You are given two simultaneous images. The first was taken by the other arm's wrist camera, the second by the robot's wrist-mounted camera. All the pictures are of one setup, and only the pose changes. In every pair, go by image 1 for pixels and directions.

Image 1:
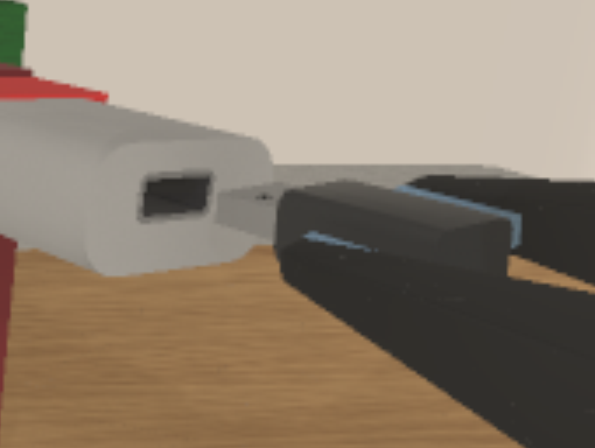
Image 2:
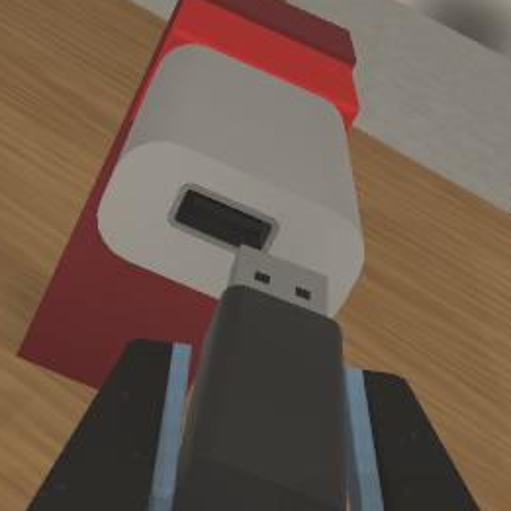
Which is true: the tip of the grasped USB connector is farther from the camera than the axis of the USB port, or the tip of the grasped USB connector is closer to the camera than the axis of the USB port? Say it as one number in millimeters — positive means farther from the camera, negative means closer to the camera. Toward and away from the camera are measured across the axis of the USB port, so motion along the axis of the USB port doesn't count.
+8.2
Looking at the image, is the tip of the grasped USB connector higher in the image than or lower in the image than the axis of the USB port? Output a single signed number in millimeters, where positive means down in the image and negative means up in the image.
-2.0
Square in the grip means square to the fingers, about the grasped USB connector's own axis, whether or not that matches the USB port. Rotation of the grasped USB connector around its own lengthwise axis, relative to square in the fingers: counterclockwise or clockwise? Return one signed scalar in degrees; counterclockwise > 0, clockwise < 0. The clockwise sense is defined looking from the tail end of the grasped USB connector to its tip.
-11
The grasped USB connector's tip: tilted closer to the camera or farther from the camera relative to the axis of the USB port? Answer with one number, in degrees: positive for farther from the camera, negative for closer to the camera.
+4

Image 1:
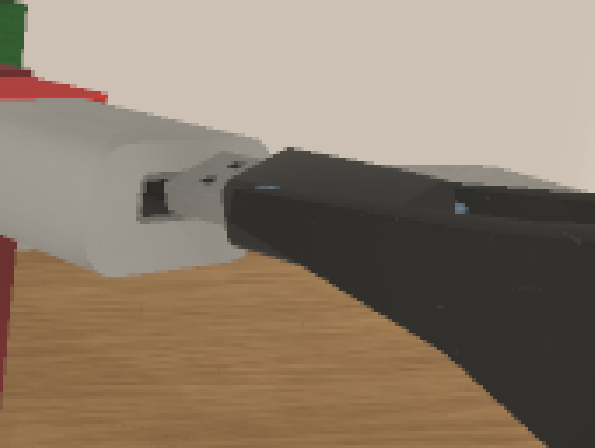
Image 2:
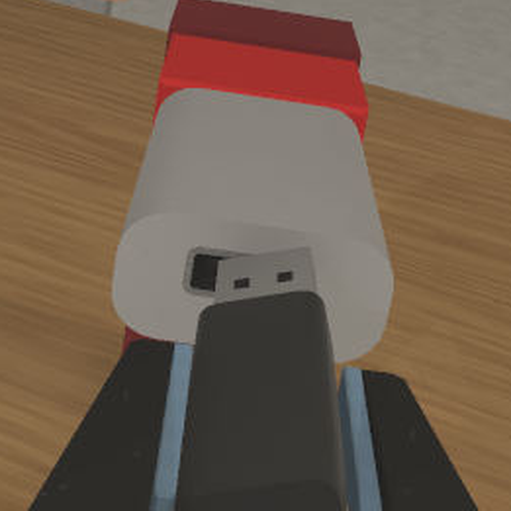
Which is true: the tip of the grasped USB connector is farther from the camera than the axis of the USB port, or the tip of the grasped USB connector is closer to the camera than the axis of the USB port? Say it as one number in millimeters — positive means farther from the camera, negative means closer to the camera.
+2.5
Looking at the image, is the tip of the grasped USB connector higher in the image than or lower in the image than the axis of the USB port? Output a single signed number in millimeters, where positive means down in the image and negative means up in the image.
-2.8
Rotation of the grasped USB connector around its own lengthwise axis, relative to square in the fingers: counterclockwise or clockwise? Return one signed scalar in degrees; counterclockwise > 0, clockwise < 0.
+20
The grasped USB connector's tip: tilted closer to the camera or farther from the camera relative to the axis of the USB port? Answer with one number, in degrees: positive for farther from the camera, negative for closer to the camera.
+2

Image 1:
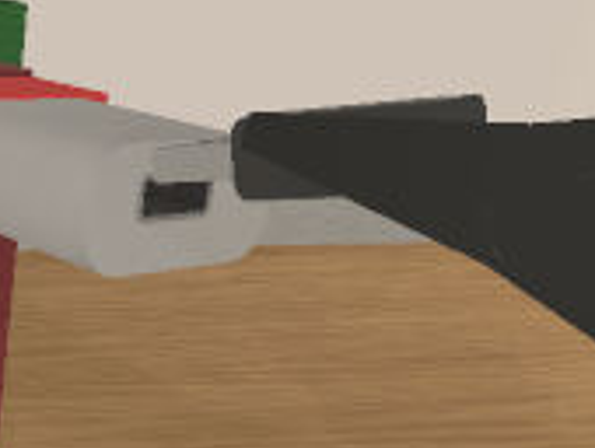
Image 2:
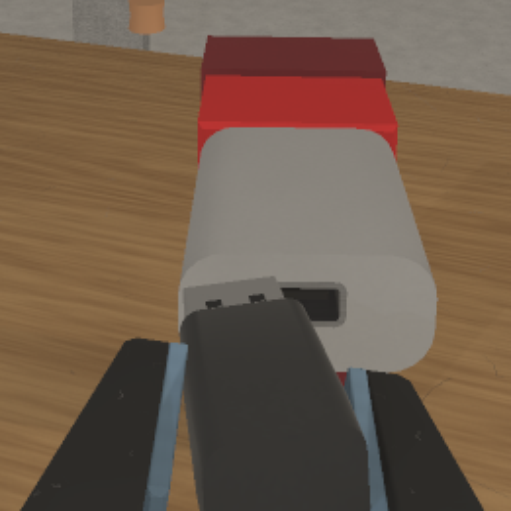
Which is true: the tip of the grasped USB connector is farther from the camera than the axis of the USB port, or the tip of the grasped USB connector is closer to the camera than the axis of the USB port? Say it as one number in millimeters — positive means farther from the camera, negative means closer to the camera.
-10.1
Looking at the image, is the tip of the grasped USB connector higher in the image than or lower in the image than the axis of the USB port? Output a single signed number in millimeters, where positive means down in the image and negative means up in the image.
-4.6
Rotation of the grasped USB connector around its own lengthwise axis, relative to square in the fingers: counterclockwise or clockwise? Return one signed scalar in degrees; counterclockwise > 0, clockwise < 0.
+12
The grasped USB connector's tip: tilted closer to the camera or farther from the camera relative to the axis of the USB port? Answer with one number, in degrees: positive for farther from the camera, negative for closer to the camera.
-7

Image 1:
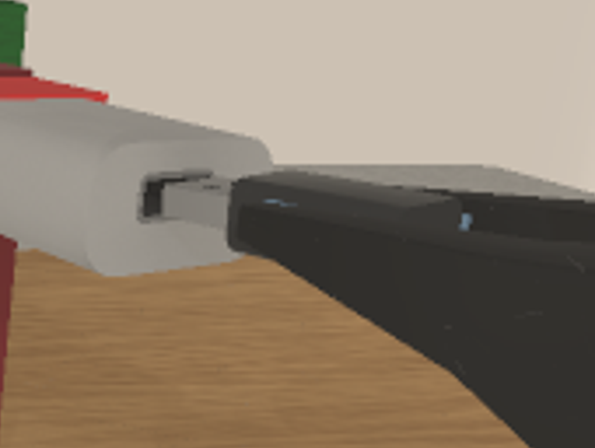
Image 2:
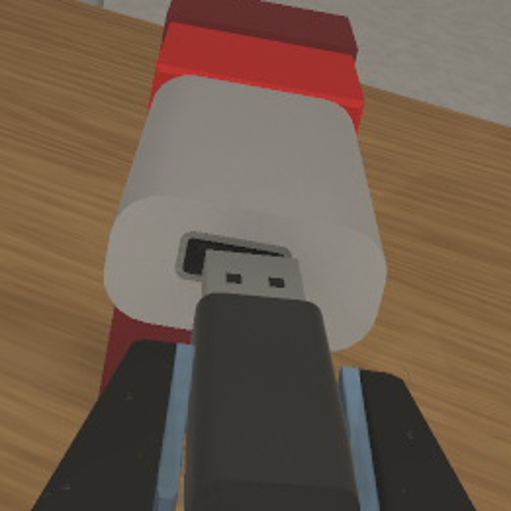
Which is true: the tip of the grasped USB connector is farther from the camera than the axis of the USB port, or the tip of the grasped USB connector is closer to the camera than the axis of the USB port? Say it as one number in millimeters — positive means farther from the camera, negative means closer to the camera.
+2.1
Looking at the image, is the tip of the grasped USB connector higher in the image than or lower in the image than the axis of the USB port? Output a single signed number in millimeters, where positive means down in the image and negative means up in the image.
-0.6
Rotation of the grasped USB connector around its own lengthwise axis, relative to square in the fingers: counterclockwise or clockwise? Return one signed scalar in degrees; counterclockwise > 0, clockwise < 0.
0
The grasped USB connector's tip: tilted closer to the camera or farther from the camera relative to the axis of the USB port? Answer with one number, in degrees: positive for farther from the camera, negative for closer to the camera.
-3

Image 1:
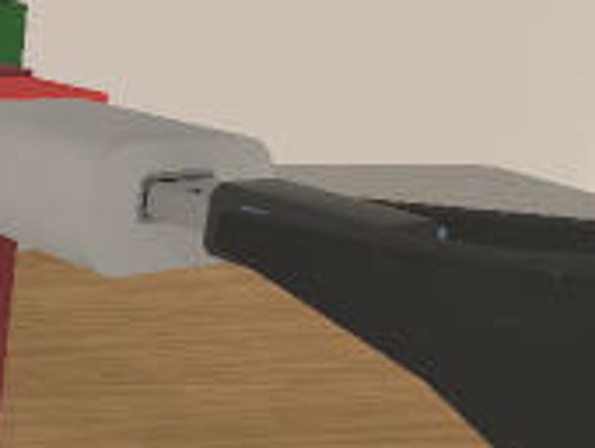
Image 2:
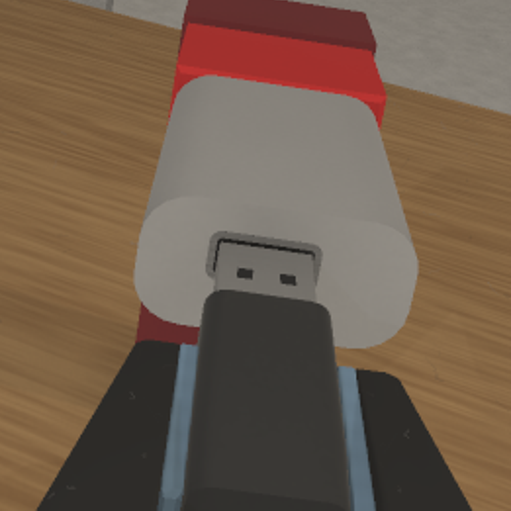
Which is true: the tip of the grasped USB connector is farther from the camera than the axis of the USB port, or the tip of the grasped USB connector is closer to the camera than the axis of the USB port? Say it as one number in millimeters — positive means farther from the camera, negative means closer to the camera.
0.0
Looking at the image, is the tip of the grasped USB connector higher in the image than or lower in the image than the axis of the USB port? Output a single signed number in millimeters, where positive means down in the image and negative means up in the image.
0.0
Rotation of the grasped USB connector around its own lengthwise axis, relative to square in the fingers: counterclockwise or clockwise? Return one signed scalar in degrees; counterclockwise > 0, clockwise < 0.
0
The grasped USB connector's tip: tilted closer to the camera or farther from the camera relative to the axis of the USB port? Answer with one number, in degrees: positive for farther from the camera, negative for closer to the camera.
0
